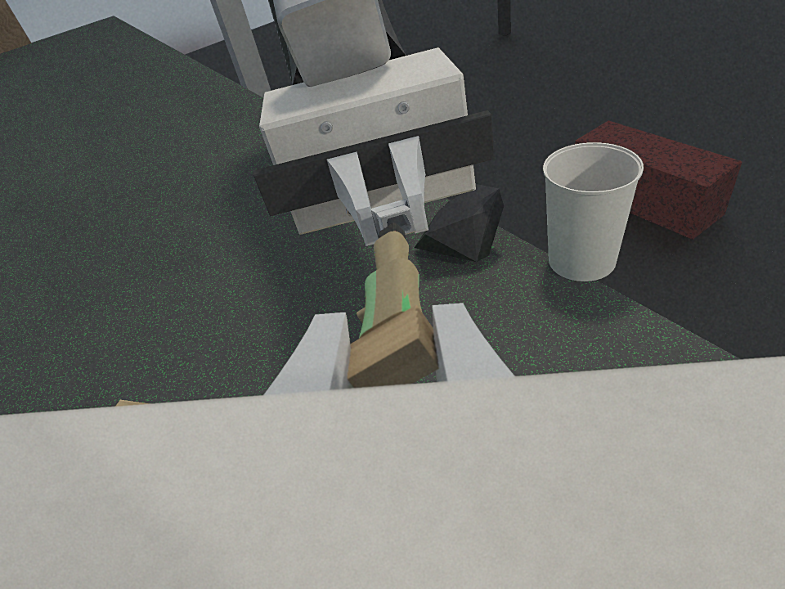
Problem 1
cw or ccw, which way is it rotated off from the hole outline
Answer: ccw
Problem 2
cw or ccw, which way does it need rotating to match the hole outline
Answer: cw
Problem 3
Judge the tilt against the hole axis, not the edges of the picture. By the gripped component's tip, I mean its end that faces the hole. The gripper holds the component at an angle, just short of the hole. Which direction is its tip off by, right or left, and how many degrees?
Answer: Right, 5 degrees
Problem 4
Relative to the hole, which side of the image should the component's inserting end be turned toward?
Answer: Left
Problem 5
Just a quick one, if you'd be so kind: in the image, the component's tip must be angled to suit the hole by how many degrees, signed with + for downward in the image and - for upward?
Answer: +9°
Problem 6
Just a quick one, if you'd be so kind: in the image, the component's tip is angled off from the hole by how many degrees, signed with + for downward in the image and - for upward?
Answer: -9°
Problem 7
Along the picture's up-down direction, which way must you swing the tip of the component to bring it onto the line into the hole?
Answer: Downward
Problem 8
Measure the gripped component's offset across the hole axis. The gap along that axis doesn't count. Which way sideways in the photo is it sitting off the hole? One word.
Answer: left
